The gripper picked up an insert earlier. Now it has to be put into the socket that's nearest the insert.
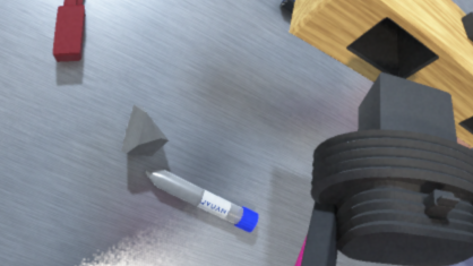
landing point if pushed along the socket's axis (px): (401, 57)
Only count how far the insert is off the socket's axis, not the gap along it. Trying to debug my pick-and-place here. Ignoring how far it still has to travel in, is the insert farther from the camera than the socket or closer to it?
Farther
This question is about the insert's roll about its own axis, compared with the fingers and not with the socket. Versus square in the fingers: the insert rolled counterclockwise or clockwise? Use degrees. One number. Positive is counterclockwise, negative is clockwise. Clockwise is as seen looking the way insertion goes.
-26
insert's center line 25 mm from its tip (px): (407, 161)
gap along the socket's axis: 19.4 mm
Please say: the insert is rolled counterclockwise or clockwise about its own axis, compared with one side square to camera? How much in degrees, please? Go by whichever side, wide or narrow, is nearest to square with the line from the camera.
28 degrees clockwise
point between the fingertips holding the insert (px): (413, 211)
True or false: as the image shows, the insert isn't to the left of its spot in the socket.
True
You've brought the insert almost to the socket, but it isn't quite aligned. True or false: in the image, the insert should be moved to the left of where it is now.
True
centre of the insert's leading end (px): (404, 98)
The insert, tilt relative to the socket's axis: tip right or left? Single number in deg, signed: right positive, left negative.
0
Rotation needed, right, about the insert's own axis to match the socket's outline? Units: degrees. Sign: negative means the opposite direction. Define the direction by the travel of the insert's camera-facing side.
21
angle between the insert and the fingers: 31 degrees
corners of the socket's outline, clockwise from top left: (348, 48), (386, 18), (437, 57), (399, 81)
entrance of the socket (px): (393, 52)
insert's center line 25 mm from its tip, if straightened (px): (407, 161)
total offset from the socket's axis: 4.0 mm
